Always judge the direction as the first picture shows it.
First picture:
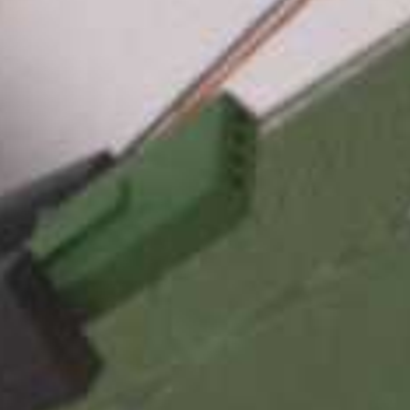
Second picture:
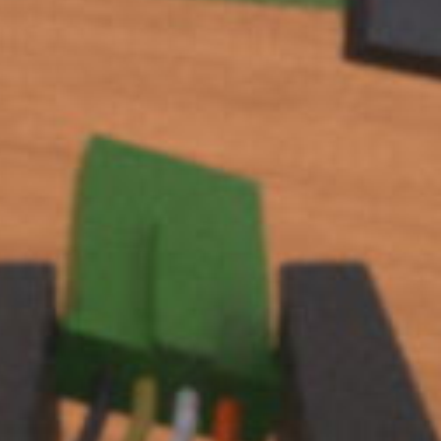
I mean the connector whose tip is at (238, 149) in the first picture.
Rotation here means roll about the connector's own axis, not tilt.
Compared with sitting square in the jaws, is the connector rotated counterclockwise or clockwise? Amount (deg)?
Counterclockwise, 19°
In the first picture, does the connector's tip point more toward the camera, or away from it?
Toward
